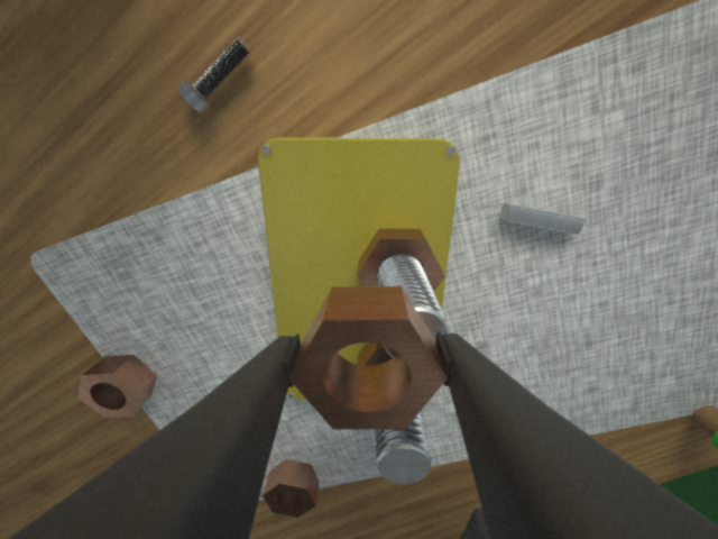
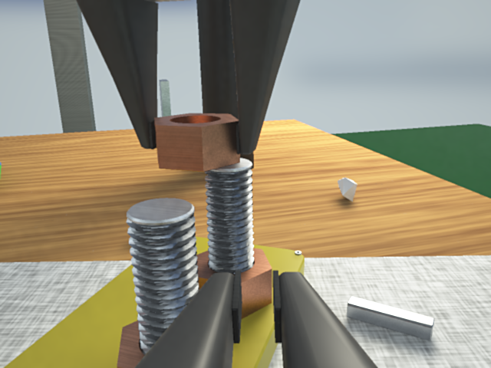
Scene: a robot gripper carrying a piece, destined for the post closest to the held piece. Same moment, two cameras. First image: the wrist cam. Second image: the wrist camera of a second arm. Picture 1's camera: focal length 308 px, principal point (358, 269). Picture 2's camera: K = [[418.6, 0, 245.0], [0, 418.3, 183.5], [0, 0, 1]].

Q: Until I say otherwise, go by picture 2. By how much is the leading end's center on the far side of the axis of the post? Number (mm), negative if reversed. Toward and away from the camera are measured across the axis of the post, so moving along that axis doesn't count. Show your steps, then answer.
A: Picture 2: leading end at (197, 160), post at (228, 162)
Picture 1: leading end at (367, 337), post at (415, 338)
Let g be the gap along the axis, d the offset away from picture 2's camera, and s the offset to the right in picture 2
s ≈ -14.9 mm
In picture 2 it looks 1.7 mm out along the axis: 0.97 g + 0.26 d + 0.01 s = 1.7
In picture 1 it looks -3.6 mm out along the axis: 0.58 g - 0.8 d - 0.12 s = -3.6
Solving: g = 0.1 mm, d = 6.8 mm
=> 6.8
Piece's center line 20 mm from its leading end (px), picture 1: (367, 378)
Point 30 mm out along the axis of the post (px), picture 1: (432, 408)
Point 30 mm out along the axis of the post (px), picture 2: (226, 100)
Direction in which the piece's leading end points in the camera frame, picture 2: [0.02, 0.95, 0.30]
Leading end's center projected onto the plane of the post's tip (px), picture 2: (197, 160)
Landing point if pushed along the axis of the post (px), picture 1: (367, 336)
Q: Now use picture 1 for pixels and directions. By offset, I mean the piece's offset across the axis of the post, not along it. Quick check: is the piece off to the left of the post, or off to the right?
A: It's off to the left.
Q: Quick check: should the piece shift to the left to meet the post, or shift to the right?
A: It should shift to the right.
